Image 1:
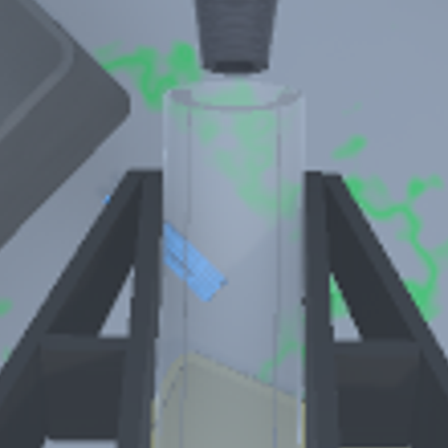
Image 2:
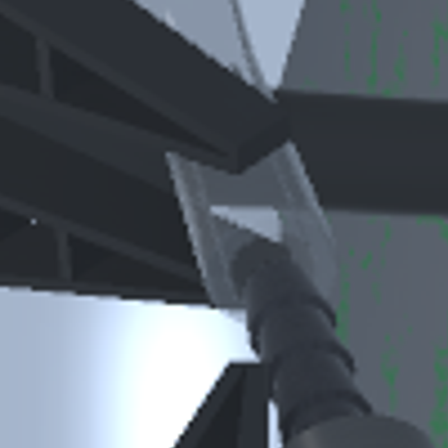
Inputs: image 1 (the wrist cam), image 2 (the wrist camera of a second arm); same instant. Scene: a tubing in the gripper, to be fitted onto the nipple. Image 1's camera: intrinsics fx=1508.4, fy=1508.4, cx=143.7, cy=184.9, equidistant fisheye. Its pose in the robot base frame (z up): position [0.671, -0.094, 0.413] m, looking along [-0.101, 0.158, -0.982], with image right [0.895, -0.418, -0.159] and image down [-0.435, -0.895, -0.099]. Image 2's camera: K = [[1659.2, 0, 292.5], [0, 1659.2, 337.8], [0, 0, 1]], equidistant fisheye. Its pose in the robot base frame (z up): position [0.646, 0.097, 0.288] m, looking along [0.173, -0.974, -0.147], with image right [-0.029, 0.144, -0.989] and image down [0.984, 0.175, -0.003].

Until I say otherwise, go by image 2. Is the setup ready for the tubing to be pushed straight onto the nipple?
Yes. It's lined up and straight, so slide it straight on.
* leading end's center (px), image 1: (234, 95)
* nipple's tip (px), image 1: (235, 66)
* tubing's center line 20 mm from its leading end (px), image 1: (231, 295)
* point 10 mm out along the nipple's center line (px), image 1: (233, 164)
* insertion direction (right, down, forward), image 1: [0.03, -0.98, 0.18]
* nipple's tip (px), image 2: (278, 288)
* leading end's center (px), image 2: (272, 271)
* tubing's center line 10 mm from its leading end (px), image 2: (253, 219)
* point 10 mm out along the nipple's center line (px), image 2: (259, 234)
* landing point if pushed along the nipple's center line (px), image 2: (278, 288)
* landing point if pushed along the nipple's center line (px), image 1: (235, 66)

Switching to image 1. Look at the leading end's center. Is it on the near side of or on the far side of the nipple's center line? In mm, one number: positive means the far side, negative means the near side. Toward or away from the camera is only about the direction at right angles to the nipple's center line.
0.0
